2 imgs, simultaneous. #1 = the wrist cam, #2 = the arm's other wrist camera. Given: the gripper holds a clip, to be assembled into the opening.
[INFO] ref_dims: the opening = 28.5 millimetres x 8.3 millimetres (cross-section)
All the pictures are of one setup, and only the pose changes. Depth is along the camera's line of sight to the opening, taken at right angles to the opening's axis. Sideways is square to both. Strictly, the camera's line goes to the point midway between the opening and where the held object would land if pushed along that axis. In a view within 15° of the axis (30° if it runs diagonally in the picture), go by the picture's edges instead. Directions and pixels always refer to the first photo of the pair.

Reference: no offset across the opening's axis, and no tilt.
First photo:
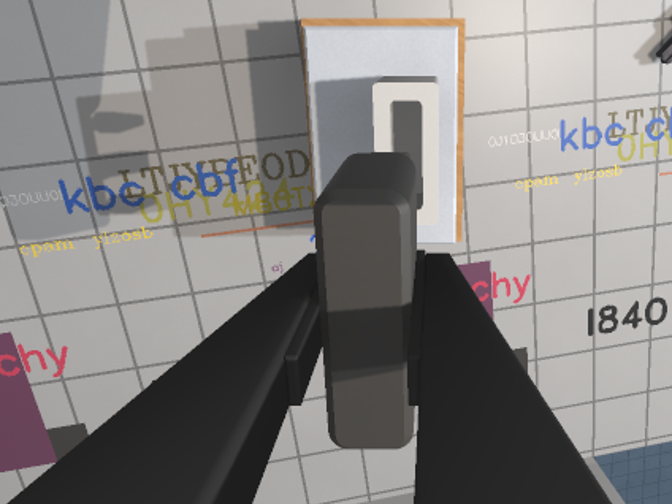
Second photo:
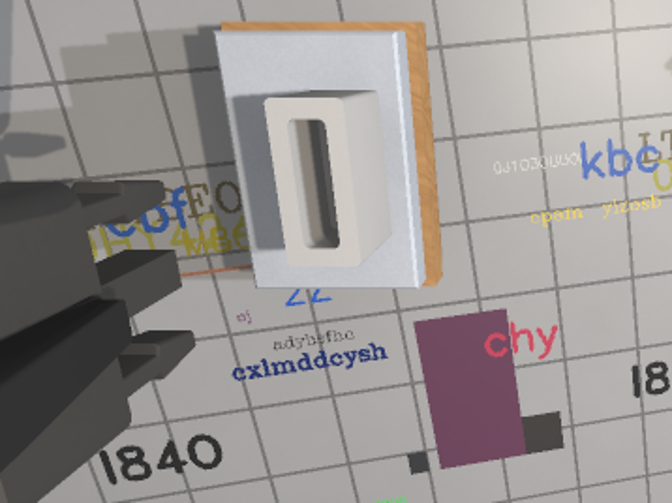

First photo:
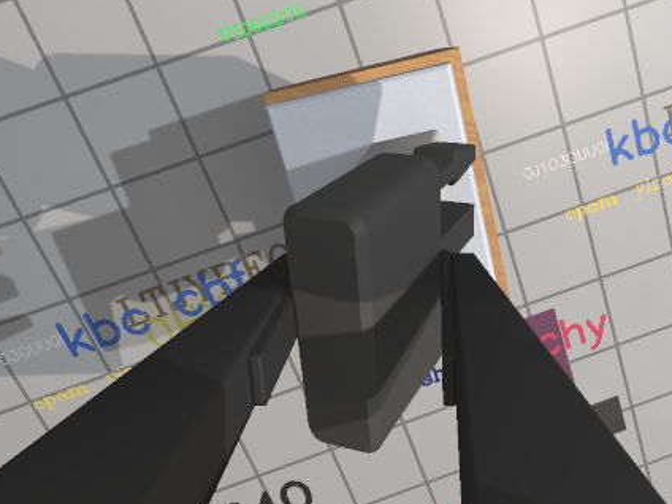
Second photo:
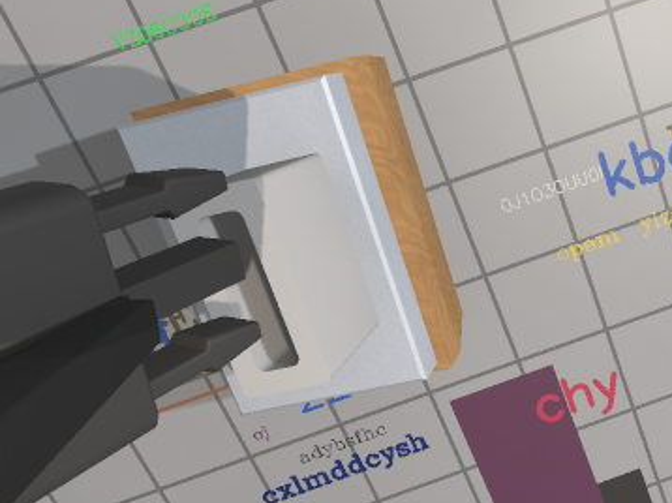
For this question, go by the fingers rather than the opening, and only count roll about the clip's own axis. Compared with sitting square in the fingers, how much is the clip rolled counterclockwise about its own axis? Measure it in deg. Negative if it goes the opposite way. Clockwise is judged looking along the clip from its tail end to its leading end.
+1
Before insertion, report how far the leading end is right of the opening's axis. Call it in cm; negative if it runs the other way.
+0.7
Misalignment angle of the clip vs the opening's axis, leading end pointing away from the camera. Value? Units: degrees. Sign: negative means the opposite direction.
-8
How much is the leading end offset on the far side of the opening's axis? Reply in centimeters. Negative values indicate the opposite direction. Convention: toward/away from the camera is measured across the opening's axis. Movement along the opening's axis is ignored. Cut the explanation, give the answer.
-1.4

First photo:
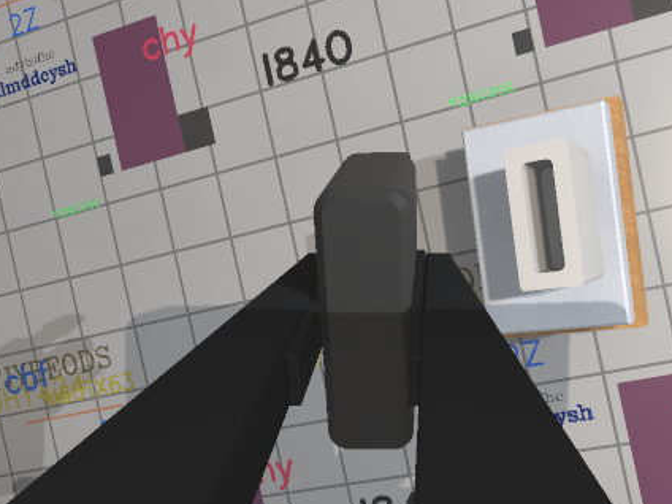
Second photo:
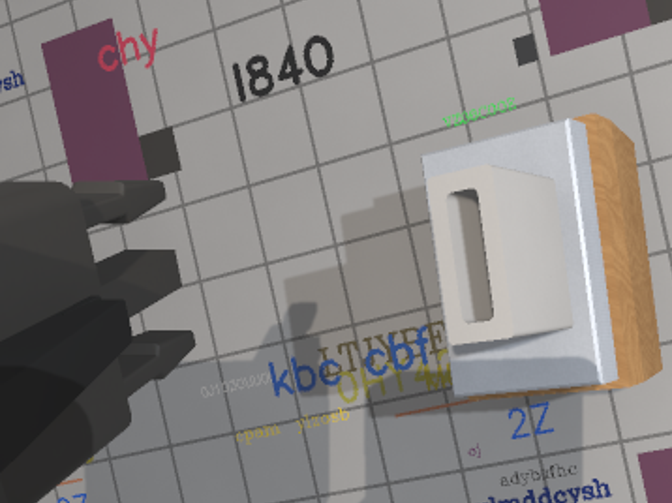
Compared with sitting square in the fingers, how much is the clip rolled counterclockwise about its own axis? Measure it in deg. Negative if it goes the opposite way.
0
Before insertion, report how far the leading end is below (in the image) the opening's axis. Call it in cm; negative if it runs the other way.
+0.3
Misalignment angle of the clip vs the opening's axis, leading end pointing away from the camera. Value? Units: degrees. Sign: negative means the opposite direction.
+25
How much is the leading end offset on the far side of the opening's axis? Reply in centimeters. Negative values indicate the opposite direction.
+0.8

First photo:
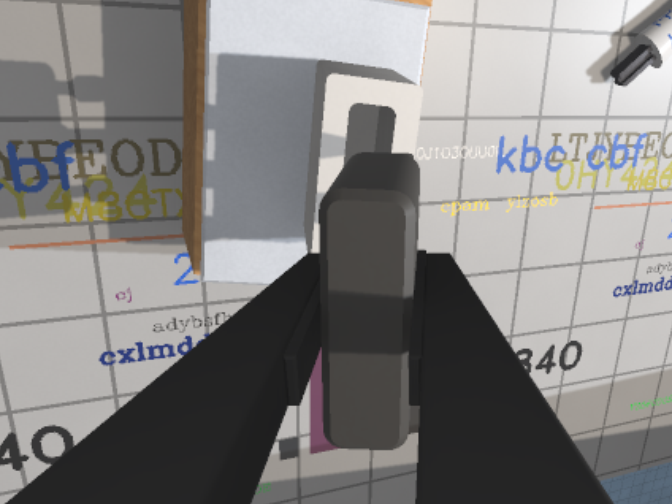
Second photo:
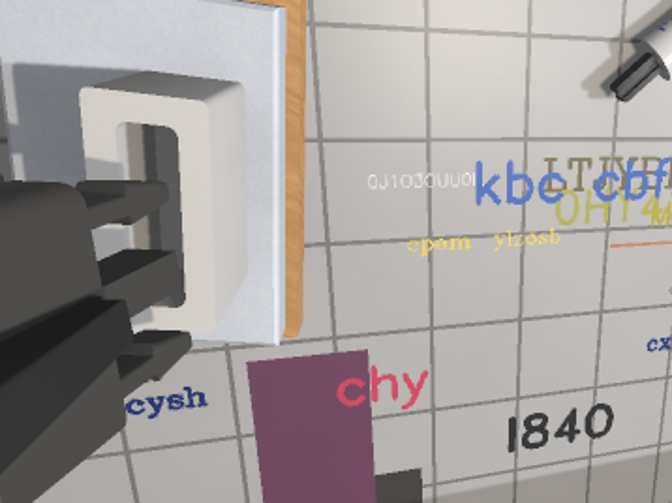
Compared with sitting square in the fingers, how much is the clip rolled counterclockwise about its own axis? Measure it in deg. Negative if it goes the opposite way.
-3
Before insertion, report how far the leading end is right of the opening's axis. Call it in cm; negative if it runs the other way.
+0.1
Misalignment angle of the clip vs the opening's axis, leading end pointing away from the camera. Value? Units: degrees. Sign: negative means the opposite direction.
+7
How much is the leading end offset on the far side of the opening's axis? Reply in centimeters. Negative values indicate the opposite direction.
+0.5

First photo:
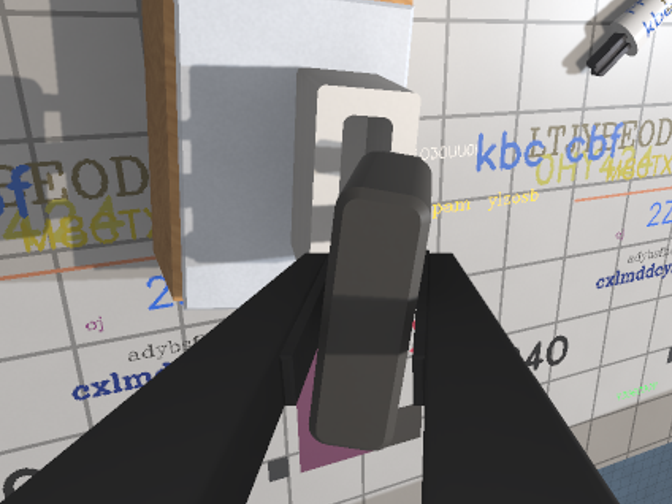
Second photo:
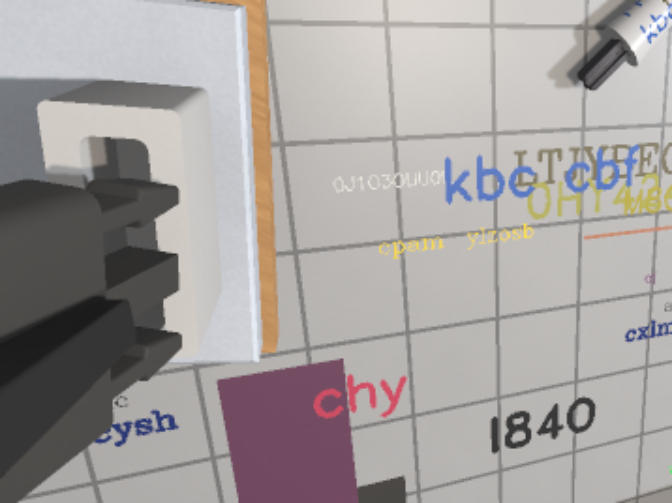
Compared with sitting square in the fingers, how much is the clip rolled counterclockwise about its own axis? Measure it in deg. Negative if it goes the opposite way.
-10
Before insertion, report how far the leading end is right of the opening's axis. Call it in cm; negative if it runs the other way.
+0.4
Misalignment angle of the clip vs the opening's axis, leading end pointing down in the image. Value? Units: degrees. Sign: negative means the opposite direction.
+3
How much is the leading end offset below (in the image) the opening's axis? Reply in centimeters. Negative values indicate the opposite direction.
+0.3

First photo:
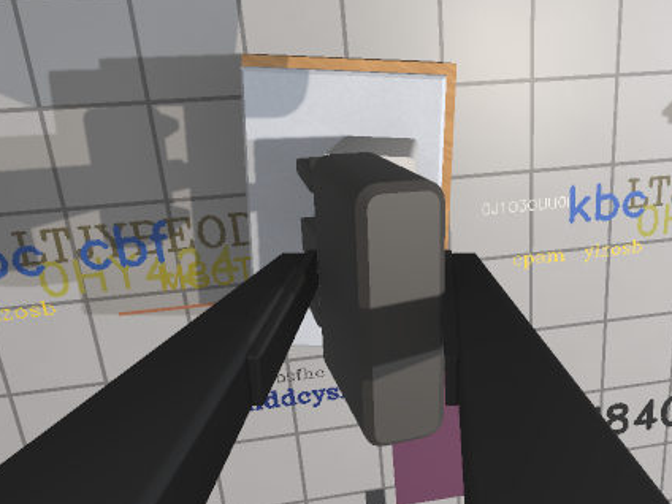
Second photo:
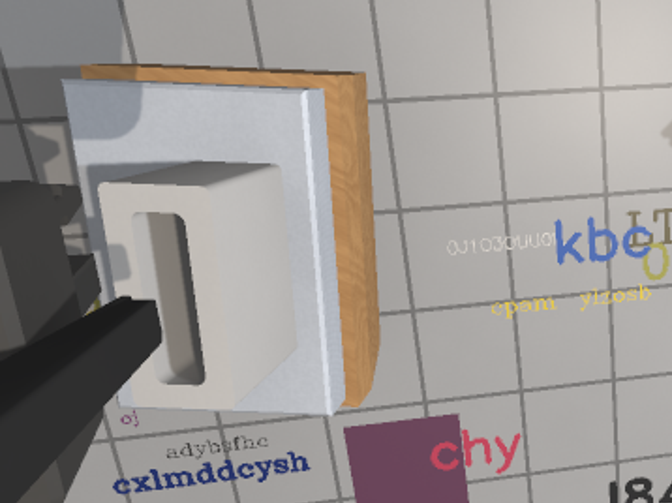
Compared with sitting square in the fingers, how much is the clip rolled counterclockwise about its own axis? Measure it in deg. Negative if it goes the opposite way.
0
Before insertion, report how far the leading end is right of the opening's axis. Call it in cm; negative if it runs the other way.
-0.9
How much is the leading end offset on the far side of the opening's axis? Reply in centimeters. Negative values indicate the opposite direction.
-0.4
